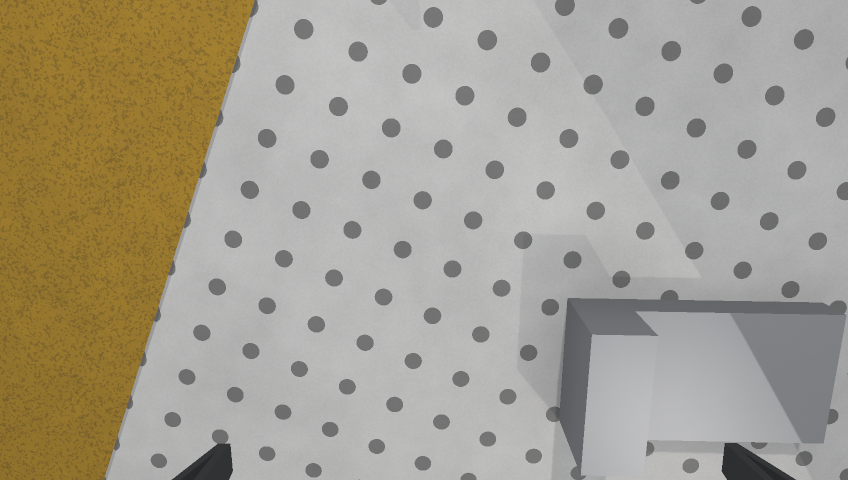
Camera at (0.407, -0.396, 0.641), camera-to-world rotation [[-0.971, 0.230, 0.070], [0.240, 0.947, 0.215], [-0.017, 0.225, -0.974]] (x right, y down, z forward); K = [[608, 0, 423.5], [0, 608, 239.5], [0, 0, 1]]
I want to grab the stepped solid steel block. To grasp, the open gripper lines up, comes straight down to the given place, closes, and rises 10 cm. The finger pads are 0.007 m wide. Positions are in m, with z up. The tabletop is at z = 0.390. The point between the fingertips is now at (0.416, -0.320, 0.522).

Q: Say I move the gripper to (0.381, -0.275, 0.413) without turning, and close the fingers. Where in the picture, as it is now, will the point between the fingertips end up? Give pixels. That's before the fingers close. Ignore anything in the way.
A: (566, 381)

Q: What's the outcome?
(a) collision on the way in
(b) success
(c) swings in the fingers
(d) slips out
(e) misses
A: b
